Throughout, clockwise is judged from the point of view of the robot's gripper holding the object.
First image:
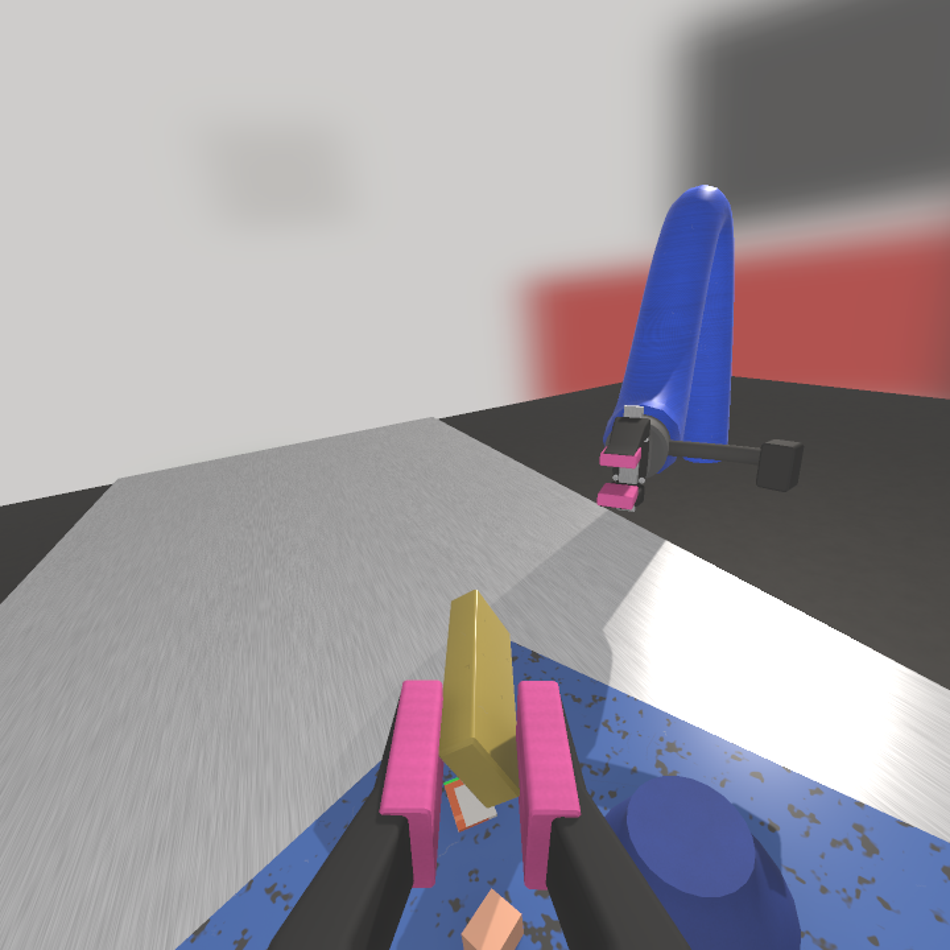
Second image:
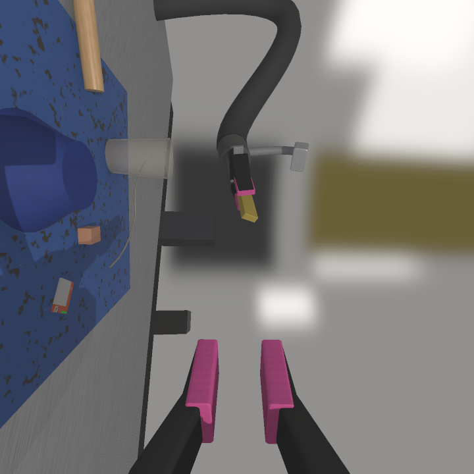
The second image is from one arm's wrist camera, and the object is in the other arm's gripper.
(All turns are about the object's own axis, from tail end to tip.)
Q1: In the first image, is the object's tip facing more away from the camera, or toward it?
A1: Away
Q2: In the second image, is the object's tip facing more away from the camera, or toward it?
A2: Toward
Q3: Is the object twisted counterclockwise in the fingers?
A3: Yes
